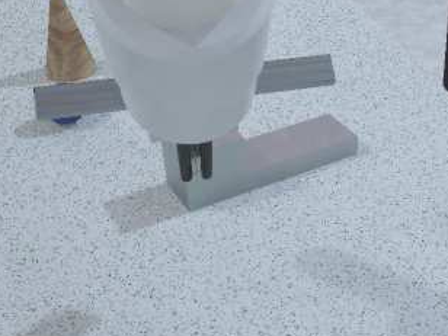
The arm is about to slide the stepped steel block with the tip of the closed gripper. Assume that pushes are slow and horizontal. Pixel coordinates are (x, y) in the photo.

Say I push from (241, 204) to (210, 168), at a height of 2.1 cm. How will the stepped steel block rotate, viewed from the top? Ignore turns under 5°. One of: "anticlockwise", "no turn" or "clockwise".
clockwise
